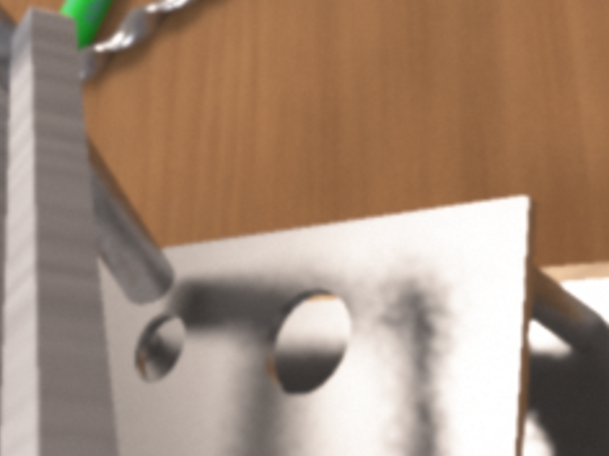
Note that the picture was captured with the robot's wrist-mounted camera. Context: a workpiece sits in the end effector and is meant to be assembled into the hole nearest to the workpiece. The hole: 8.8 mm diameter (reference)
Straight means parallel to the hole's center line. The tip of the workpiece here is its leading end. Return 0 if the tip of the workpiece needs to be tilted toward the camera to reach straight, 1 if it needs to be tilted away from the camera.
0
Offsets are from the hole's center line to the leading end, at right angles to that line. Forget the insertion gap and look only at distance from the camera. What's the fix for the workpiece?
Move it toward the camera.
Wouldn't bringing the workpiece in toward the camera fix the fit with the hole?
Yes
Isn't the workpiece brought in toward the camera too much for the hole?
No
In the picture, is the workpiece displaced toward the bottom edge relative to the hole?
No
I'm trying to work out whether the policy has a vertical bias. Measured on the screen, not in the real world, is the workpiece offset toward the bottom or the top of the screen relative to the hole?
Top
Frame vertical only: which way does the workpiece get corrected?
Toward the bottom
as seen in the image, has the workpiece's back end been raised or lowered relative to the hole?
it's been raised.
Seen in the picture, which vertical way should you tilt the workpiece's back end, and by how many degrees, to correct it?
Down, 20°
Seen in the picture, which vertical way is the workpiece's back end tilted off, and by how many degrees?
Up, 20°
